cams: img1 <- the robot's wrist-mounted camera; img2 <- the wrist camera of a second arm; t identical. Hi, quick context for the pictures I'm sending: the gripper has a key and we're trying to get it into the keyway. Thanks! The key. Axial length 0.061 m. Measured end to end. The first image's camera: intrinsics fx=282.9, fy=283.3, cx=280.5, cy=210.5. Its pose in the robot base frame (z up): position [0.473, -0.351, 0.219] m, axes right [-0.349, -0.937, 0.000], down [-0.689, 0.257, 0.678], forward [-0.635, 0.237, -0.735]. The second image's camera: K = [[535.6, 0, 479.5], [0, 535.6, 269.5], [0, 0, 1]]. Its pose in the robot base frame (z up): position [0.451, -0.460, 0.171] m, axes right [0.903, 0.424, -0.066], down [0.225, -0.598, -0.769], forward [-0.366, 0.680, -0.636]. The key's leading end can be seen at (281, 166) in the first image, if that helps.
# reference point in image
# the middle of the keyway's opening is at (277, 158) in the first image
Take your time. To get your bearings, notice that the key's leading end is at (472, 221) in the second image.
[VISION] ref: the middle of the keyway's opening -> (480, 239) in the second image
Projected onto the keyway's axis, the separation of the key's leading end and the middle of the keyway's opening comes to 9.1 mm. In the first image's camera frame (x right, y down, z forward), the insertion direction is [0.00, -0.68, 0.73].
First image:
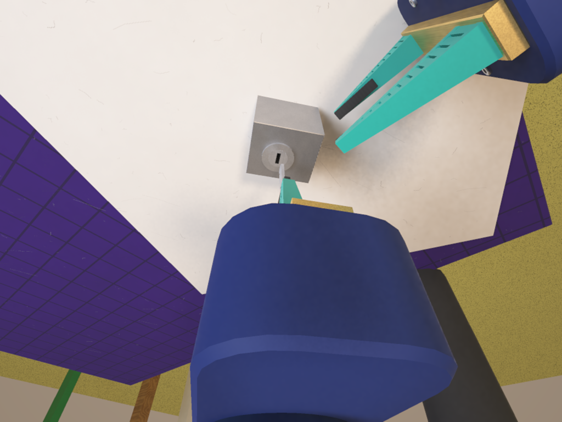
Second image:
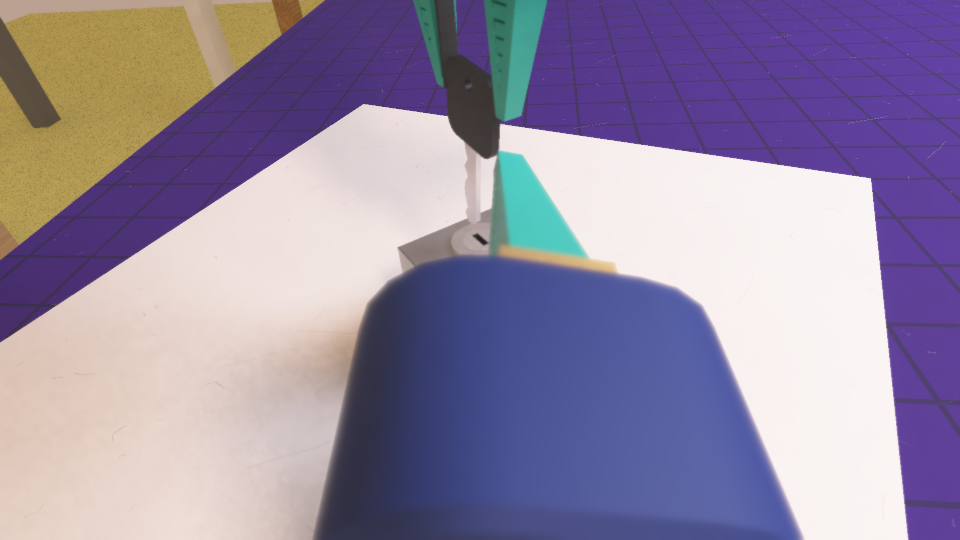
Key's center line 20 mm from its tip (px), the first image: (282, 181)
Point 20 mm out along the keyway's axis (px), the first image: (277, 175)
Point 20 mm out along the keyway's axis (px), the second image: (476, 195)
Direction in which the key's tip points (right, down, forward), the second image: [-0.01, 0.70, 0.72]
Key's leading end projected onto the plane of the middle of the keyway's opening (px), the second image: (474, 241)
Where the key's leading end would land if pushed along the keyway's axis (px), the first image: (281, 159)
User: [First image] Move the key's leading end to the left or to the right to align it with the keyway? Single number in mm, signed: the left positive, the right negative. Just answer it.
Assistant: 2.4
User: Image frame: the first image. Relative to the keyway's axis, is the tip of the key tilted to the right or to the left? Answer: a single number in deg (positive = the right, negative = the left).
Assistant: -1
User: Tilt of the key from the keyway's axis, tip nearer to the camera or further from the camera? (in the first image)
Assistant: Further
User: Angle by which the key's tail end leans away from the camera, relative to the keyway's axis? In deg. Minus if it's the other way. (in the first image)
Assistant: -7
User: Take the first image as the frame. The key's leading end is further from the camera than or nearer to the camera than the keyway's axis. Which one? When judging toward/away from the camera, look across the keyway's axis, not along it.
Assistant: Further
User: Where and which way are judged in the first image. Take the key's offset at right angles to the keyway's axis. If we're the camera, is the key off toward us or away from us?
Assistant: away from us
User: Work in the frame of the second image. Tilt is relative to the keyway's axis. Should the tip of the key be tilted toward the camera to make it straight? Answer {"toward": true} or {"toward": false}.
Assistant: {"toward": true}
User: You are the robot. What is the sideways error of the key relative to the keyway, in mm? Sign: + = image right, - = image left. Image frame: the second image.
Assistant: -2.5 mm
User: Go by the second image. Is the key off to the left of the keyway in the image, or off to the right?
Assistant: It's off to the left.
